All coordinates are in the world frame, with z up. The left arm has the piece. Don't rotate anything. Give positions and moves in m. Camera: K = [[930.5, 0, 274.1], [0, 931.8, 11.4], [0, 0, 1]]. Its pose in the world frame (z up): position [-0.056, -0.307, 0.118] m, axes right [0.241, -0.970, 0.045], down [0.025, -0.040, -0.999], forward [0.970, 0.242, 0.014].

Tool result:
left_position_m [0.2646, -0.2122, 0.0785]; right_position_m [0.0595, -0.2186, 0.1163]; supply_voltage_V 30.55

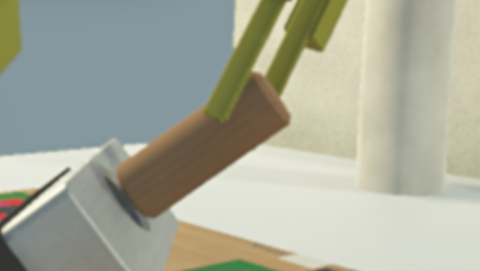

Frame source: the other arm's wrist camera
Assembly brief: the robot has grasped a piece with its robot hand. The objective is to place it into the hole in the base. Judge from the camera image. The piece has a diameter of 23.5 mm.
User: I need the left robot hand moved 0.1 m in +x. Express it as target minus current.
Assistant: [0.1000, 0.0000, 0.0000]
